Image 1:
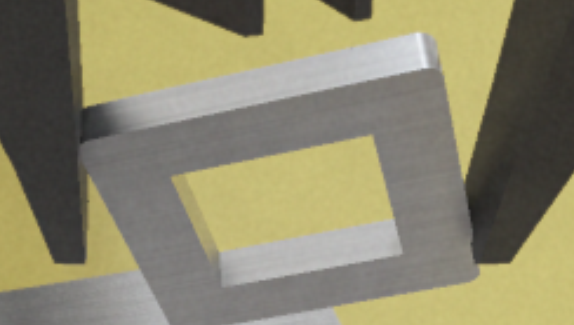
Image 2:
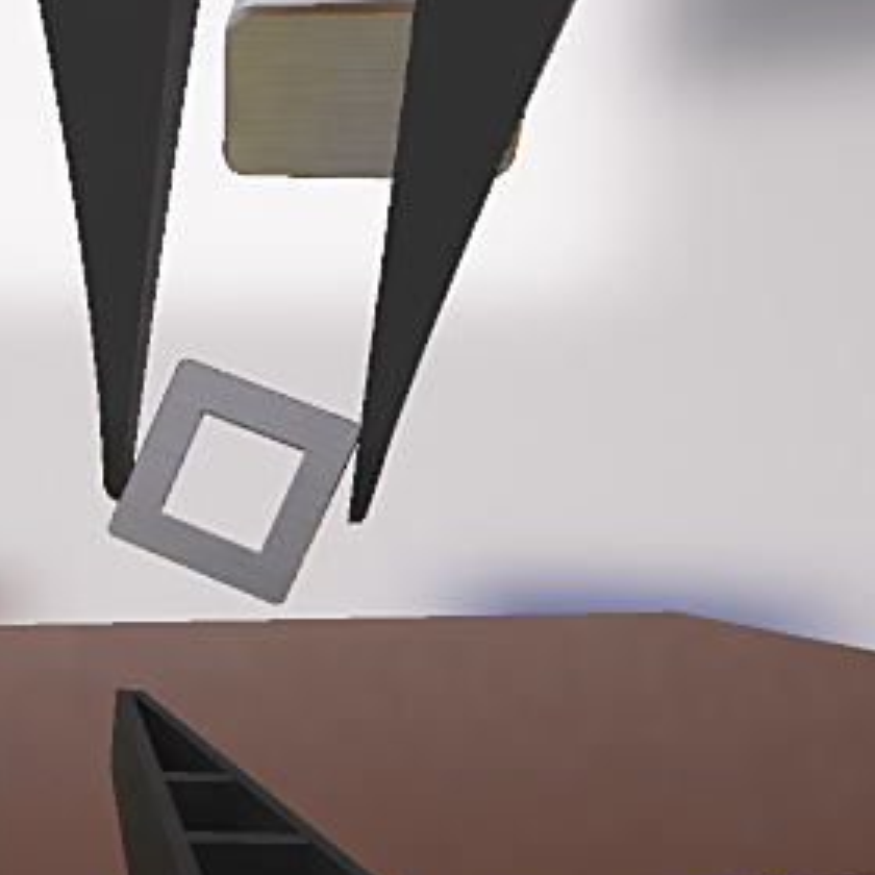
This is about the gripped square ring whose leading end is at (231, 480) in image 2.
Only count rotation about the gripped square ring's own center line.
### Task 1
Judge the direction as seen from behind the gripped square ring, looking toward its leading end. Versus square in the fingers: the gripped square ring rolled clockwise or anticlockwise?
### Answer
anticlockwise

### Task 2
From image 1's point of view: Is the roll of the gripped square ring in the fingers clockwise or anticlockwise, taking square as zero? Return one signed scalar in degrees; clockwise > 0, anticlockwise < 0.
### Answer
-17

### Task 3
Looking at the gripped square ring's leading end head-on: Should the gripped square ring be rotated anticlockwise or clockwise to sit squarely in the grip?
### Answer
anticlockwise

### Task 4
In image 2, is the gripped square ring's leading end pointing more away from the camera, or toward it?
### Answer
toward

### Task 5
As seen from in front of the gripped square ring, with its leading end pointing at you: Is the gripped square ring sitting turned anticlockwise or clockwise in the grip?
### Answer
clockwise
